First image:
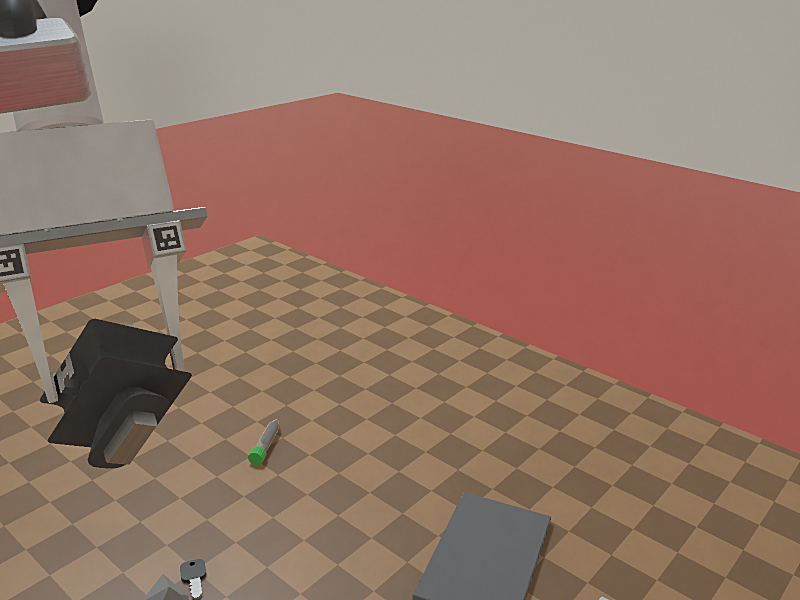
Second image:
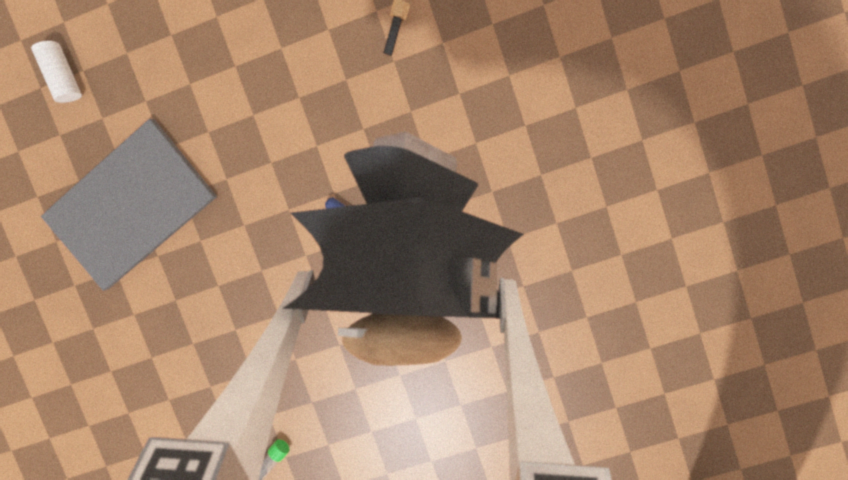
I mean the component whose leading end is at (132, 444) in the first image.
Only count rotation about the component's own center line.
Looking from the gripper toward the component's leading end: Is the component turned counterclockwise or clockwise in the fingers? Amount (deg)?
32° counterclockwise
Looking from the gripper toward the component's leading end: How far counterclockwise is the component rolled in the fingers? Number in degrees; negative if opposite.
32
